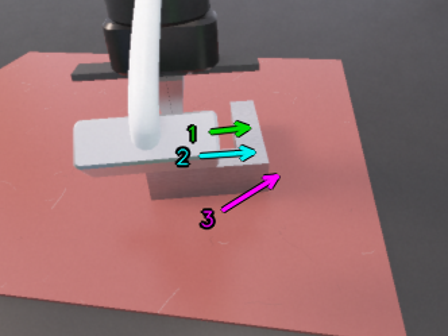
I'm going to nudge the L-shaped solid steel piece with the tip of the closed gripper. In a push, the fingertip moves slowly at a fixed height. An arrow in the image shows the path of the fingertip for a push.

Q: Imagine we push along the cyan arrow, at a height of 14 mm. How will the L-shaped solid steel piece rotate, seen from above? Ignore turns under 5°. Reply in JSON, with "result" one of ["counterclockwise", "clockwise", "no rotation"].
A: {"result": "no rotation"}
